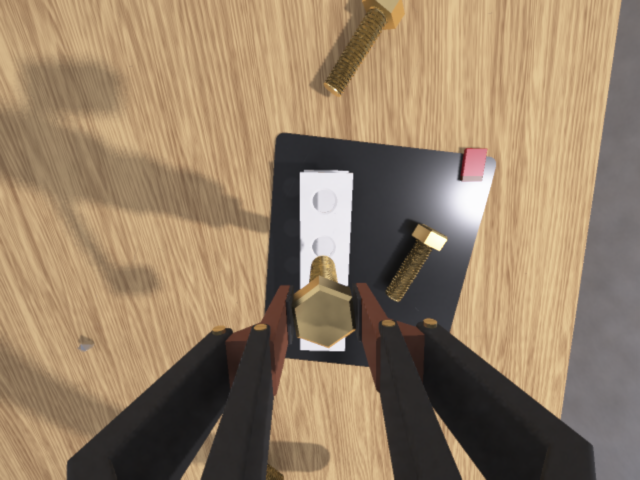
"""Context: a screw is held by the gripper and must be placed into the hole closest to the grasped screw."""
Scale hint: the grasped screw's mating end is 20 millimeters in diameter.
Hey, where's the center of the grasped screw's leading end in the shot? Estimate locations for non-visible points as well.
x=322, y=266
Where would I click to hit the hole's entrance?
x=322, y=247
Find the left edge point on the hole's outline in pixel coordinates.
x=312, y=247
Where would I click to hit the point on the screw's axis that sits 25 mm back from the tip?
x=323, y=277
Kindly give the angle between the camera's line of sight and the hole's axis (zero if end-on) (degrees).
18
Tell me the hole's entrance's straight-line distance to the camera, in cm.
26.4 cm
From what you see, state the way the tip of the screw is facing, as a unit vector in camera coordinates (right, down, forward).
[0.00, -0.22, 0.98]
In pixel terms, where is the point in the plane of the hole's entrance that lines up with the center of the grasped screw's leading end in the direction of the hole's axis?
x=323, y=250
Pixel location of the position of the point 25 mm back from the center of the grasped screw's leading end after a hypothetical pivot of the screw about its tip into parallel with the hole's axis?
x=322, y=279
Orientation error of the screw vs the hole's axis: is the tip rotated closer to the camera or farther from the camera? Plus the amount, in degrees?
4° farther
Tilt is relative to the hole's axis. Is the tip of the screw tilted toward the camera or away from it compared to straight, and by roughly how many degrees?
Away from the camera, 4°
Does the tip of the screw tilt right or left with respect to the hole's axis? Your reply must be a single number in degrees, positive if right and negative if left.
-1
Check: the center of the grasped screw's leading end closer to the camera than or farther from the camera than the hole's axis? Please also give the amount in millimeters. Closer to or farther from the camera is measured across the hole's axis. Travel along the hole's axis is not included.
3 mm farther
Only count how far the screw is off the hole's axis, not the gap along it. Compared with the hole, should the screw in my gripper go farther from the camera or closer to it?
It should go closer to the camera.
